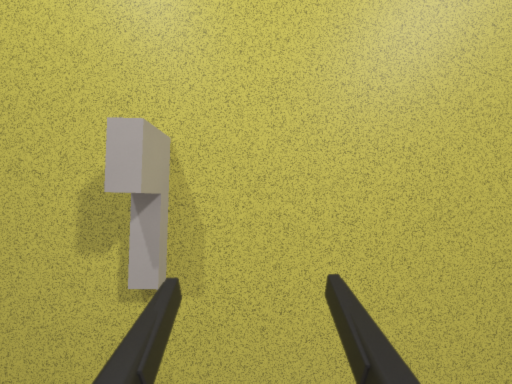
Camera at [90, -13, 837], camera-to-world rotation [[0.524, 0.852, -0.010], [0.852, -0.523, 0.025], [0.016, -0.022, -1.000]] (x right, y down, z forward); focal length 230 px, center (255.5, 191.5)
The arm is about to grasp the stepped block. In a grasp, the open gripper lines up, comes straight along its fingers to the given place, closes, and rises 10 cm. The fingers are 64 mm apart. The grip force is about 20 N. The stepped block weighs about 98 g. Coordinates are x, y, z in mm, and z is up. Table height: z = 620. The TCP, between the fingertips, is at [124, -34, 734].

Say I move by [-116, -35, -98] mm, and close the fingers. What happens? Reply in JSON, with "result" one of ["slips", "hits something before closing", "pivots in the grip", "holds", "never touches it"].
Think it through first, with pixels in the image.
Open fingertips: [110, 150] and [185, 149]
Their height above the table: 17 mm
Way in: clear.
The fingers overlap it by 43 mm from their tips.
Width at the pads: 25 mm
Once gripped, the pads press on it head-on.
Weight: about 98 g
Center of mass: [144, 188]
The pads can hold that.
Answer: {"result": "holds"}
